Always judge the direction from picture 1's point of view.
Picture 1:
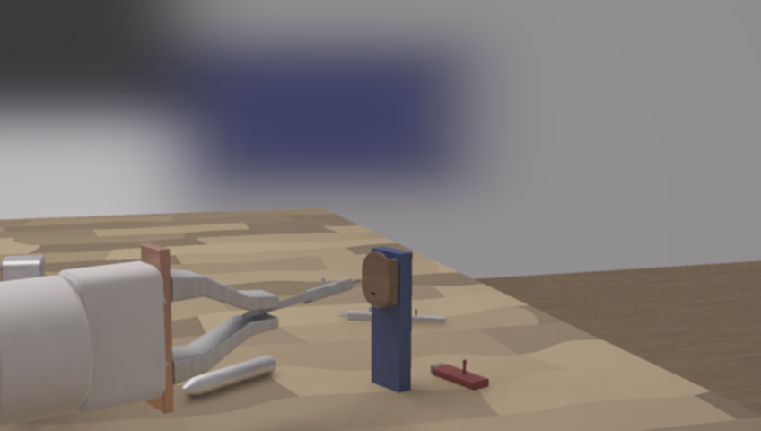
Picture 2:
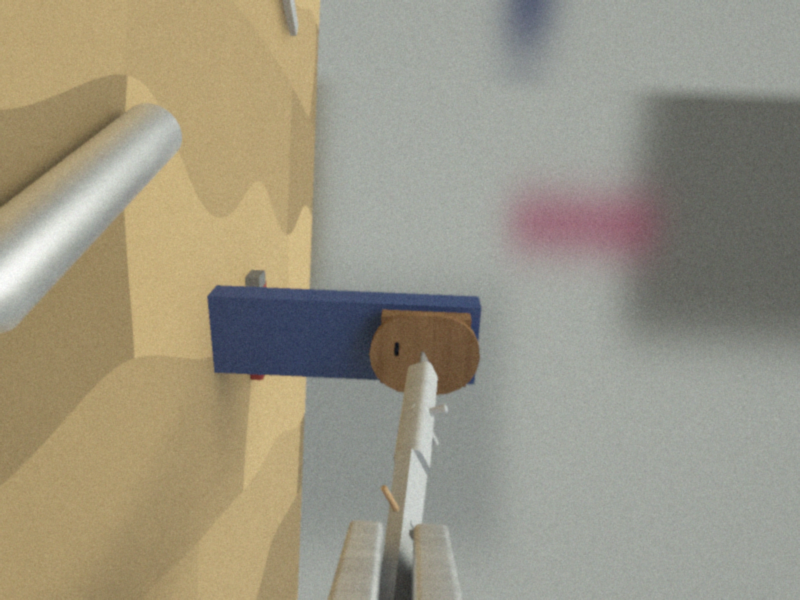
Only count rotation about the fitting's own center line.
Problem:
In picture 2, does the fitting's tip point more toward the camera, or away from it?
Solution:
away
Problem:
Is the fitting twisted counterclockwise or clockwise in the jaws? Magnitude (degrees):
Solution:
counterclockwise, 25°
